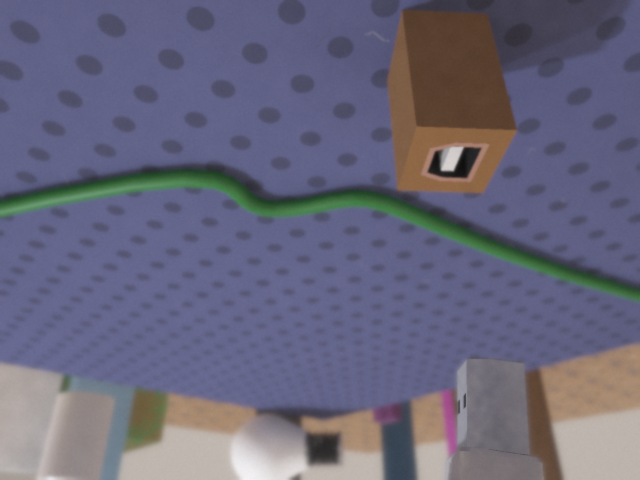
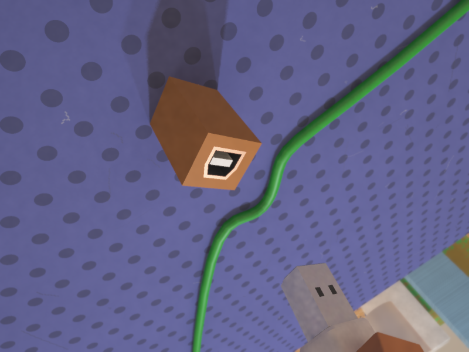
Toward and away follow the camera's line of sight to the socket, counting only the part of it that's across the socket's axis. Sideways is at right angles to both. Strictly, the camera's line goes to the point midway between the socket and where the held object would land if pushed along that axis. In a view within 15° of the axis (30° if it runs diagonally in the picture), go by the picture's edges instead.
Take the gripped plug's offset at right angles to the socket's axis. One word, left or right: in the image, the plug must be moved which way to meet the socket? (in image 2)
left
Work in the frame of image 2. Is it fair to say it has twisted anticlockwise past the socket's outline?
Yes
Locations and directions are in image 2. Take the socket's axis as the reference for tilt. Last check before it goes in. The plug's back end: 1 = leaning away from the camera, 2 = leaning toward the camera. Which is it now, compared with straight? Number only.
1
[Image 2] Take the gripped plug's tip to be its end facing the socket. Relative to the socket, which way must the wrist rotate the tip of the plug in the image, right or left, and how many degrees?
Left, 6 degrees
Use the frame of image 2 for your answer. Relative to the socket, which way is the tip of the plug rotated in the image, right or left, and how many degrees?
Right, 6 degrees
